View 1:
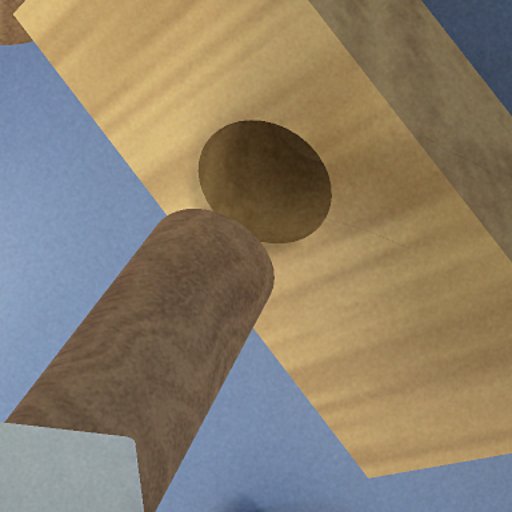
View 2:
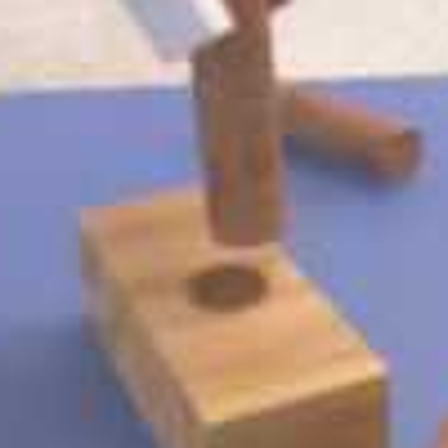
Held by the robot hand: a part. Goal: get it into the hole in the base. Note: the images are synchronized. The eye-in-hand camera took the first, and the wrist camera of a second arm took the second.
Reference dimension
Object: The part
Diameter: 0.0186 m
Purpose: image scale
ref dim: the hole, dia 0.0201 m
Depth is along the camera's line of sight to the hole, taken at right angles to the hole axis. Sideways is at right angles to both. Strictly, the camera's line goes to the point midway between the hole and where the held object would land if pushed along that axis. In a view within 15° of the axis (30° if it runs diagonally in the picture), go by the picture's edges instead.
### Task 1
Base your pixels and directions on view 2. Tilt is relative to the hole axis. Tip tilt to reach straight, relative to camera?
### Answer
4° away from the camera.

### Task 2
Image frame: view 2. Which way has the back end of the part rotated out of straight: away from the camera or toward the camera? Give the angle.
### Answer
Away from the camera, 4°

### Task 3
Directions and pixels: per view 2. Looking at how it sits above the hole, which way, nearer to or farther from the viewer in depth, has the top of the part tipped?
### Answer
Away from the viewer

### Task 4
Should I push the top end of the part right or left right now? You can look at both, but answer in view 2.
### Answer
Right

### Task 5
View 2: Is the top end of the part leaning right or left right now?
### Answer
Left

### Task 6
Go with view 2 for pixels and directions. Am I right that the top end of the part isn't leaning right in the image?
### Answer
Yes

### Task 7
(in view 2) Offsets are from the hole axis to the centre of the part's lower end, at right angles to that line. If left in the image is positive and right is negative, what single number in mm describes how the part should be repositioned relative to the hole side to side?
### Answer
+6 mm

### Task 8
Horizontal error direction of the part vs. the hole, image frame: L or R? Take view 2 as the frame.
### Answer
R

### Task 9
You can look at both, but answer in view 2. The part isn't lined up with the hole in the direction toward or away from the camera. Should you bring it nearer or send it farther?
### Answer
Nearer
